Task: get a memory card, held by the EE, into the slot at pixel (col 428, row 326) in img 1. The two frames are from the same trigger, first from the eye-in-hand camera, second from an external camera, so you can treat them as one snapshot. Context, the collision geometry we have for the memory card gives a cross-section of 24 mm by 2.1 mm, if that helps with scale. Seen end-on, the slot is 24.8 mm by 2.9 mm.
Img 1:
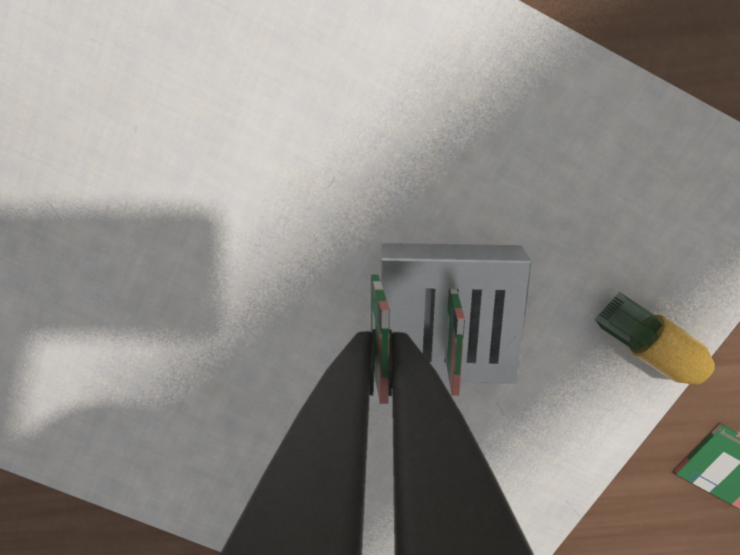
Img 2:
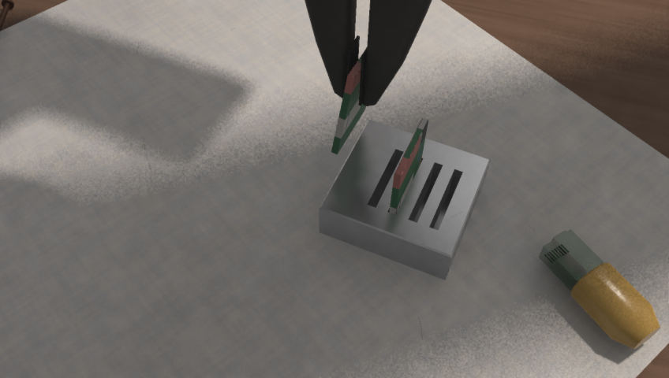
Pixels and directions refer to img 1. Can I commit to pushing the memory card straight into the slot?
No. Tilt the memory card's back end 6° to the left and 7° away from the viewer, pivoting on its leading end. Shift the memory card 15.8 mm to the right and 8.3 mm away from the viewer. Then push it straight in.
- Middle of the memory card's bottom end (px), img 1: (374, 314)
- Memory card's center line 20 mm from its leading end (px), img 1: (380, 339)
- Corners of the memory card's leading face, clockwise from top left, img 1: (370, 274), (378, 274), (377, 353), (370, 353)
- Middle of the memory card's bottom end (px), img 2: (348, 130)
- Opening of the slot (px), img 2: (385, 177)
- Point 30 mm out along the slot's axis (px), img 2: (393, 114)
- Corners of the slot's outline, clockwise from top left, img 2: (395, 148), (403, 151), (375, 207), (367, 204)
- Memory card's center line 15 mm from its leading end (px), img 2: (356, 96)
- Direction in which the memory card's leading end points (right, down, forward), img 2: [-0.15, 0.64, 0.75]
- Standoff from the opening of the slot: 7.6 mm
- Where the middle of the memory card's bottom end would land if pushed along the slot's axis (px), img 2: (347, 145)
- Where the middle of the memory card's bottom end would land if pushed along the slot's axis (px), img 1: (374, 303)

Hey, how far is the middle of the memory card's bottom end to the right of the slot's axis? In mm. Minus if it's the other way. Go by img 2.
-13.2

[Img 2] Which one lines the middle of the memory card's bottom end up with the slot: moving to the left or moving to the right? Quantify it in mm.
Right, 13.2 mm
